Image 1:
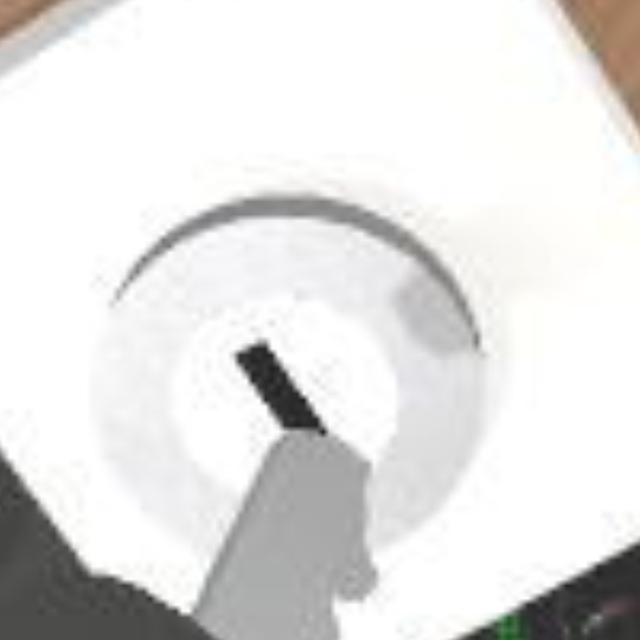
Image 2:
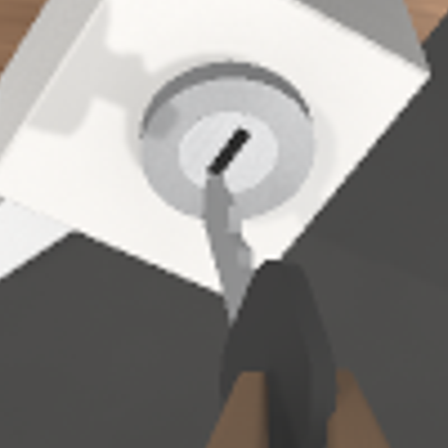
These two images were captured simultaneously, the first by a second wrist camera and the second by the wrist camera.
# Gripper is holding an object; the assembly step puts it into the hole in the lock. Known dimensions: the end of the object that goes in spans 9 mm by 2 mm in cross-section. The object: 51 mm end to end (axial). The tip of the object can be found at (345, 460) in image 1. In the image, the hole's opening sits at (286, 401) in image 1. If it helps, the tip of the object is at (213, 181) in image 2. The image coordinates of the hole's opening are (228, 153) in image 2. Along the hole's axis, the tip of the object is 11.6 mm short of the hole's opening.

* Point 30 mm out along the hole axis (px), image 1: (249, 626)
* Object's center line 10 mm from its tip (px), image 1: (311, 546)
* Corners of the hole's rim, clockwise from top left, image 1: (231, 355), (263, 337), (340, 447), (308, 464)
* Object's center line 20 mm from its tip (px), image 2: (242, 282)
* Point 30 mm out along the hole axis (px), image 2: (243, 283)
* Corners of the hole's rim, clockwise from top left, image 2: (238, 127), (252, 134), (218, 178), (204, 171)
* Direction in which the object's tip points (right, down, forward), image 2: [-0.25, -0.66, 0.71]
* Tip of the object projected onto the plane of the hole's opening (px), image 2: (209, 135)
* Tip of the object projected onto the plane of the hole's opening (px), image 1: (350, 387)
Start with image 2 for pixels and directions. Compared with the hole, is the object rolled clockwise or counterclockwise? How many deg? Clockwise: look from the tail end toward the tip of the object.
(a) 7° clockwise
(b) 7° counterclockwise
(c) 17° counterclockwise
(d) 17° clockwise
c
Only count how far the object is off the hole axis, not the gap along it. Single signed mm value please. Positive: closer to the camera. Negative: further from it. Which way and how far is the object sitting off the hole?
3.6
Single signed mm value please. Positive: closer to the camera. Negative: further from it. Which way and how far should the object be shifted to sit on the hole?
-3.6
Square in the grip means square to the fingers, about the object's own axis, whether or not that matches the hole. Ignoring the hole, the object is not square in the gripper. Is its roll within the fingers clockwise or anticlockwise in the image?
Clockwise
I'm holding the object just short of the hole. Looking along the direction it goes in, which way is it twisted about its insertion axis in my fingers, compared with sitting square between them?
Clockwise
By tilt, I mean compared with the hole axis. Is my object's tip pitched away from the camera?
No.
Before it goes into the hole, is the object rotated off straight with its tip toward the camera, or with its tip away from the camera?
It's rotated with its tip toward the camera.
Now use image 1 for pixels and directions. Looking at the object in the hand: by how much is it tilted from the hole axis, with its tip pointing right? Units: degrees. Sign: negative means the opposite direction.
8
